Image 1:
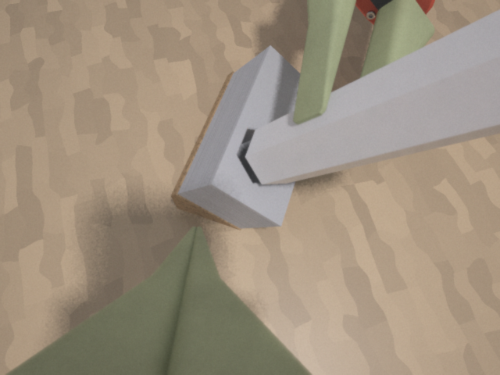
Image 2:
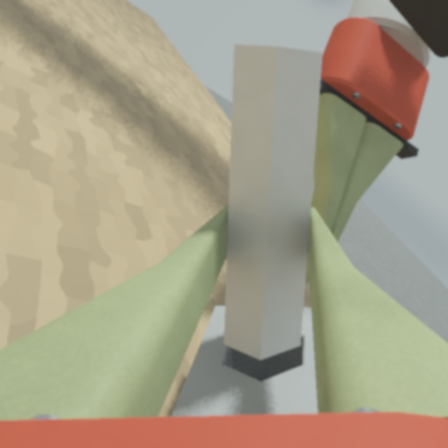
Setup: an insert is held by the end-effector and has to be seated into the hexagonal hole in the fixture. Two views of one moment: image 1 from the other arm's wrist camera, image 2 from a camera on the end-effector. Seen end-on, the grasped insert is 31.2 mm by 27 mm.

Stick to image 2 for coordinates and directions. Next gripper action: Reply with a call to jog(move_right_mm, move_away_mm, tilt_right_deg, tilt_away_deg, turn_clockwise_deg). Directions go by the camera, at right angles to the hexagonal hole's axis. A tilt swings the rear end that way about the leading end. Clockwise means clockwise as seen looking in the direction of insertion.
jog(0.8, -1.7, -1, 0, 1)
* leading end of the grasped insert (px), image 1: (271,157)
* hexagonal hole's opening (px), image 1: (263,156)
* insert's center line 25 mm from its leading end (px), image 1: (306,144)
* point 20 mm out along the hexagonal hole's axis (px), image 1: (289,147)
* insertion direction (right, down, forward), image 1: [-0.58, 0.13, 0.80]
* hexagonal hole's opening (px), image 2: (265,348)
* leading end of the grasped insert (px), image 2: (264,331)
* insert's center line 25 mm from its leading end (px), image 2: (267,269)
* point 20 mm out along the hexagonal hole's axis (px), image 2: (267,299)
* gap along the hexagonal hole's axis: 6.1 mm
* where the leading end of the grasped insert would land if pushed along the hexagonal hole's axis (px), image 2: (264,345)
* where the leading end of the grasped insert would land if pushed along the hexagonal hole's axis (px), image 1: (263,159)
